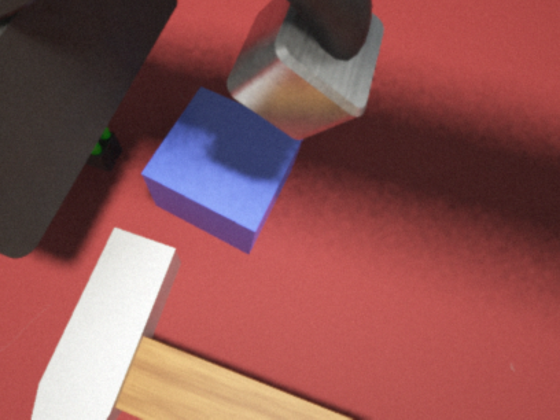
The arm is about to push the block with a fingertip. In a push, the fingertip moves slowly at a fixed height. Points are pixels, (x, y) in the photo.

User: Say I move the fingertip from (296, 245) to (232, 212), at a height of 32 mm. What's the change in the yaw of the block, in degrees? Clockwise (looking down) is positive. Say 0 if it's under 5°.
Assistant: 26
